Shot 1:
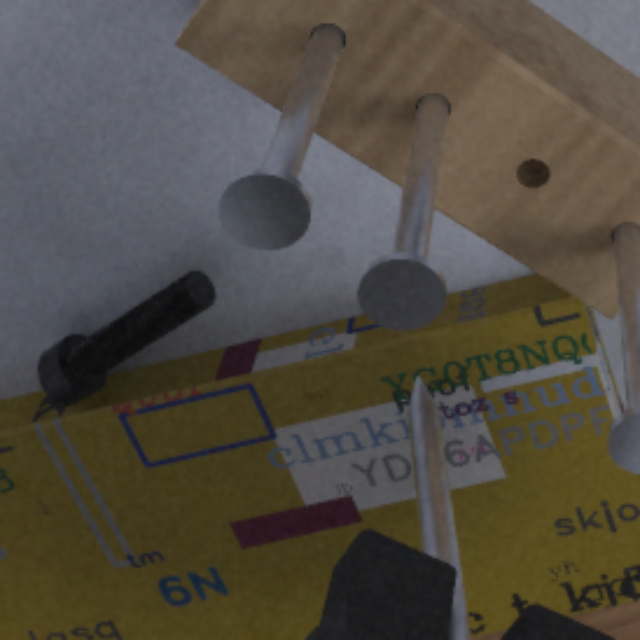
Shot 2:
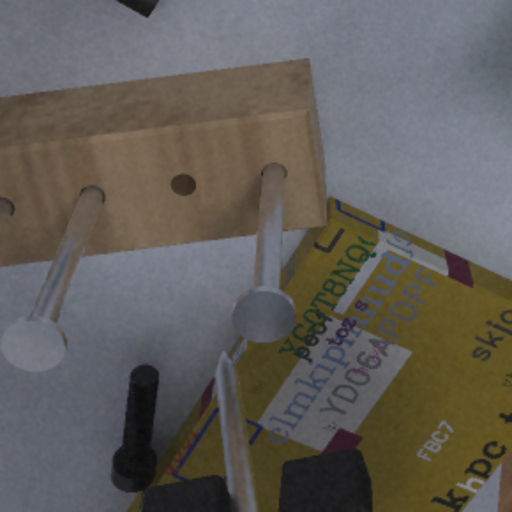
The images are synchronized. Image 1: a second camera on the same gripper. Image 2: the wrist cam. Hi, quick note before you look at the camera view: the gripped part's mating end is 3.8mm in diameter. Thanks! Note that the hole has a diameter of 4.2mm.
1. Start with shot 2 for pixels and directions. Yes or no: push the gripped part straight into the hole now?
No. Swing the gripped part's back end 9° left and 7° farther from the camera, pivoting on its tip. Shift the gripped part 11 mm left and 25 mm closer to the camera. Then slide it straight in.

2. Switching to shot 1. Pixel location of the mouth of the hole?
(533, 173)

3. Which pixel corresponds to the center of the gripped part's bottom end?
(418, 377)

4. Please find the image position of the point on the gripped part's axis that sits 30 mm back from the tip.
(446, 595)

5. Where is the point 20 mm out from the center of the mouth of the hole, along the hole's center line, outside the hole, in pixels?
(531, 275)

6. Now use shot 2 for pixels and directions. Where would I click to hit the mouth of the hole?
(183, 184)

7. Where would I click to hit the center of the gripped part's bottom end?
(223, 352)

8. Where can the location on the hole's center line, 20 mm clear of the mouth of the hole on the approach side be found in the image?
(165, 260)

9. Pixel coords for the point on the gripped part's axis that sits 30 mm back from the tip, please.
(242, 491)

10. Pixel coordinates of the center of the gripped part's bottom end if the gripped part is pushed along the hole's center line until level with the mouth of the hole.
(228, 312)

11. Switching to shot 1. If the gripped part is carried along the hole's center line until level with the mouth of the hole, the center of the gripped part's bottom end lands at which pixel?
(425, 324)

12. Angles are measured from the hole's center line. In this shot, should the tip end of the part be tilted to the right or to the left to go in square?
It should be tilted to the right.

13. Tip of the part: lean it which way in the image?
Right
